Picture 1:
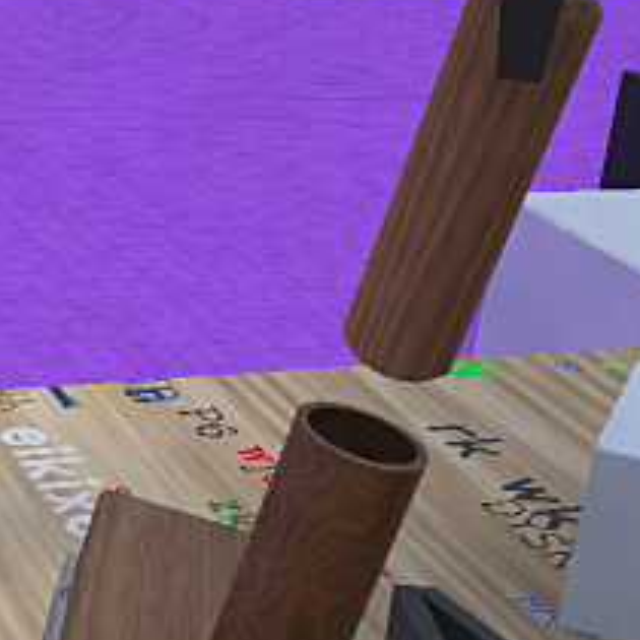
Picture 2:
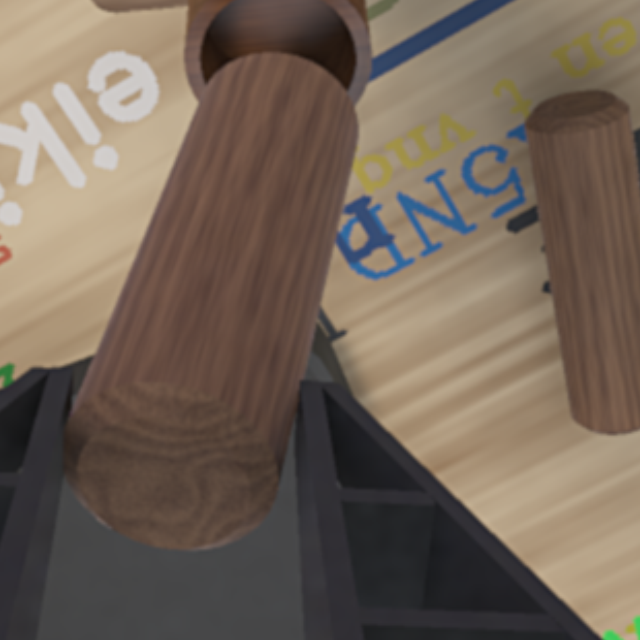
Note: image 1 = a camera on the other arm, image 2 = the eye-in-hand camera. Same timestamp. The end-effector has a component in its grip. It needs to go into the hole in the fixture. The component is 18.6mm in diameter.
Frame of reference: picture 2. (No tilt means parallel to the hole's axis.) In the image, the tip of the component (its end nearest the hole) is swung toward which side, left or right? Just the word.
right
